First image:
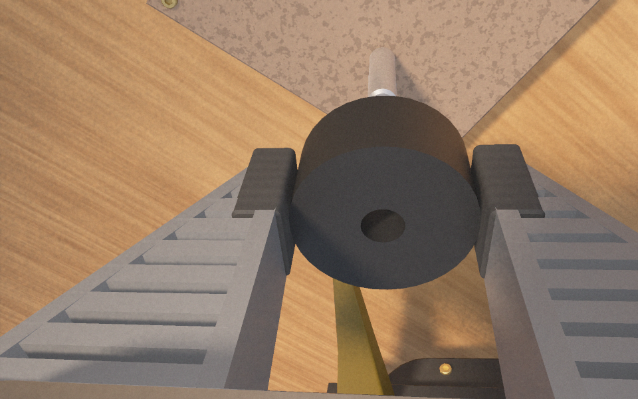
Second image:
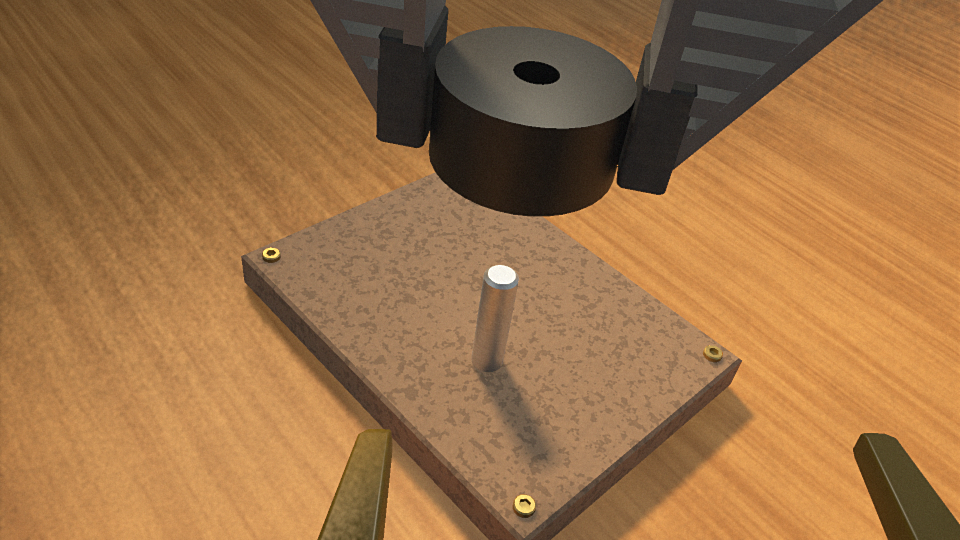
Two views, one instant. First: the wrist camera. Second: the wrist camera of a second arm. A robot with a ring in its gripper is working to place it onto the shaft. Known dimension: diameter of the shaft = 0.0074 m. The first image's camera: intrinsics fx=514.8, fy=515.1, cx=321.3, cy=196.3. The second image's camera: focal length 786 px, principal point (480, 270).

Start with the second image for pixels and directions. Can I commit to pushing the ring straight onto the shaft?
Yes. It's lined up and straight, so guide it straight on.
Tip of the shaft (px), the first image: (382, 103)
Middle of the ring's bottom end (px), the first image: (382, 169)
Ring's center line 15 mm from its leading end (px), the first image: (382, 216)
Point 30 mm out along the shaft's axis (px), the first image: (382, 174)
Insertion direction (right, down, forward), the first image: [0.09, -0.62, 0.78]
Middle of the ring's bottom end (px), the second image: (521, 159)
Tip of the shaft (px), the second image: (501, 274)
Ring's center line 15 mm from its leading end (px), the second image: (534, 86)
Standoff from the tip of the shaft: 29 mm
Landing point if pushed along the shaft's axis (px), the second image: (502, 273)
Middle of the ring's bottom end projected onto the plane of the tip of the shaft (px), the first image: (382, 102)
